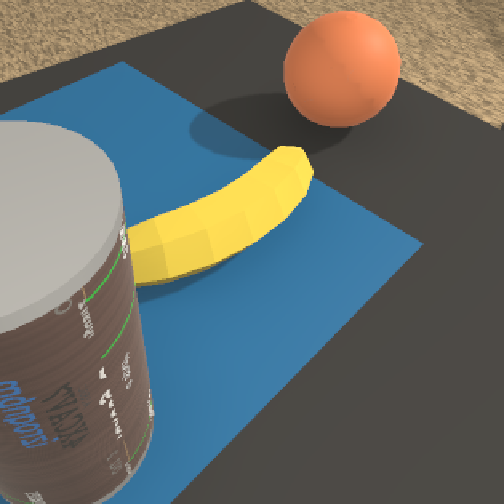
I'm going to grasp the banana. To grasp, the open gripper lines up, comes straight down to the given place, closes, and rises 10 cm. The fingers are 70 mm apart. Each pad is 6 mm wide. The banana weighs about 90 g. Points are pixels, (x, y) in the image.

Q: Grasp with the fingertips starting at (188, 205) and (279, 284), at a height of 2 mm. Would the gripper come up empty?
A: No
